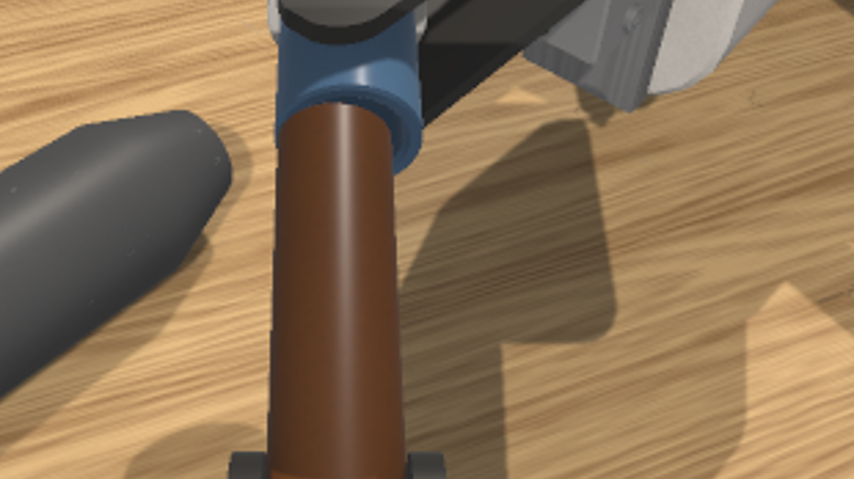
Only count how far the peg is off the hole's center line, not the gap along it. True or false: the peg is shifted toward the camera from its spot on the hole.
True
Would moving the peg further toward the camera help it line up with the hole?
No
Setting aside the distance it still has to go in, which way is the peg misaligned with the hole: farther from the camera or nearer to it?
Nearer
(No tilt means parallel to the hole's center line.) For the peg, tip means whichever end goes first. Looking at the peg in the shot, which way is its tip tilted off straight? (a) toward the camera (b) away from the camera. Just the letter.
a
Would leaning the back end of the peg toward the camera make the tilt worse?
No
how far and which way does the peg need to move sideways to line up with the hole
1.5 mm right
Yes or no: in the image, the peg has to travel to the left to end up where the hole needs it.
No
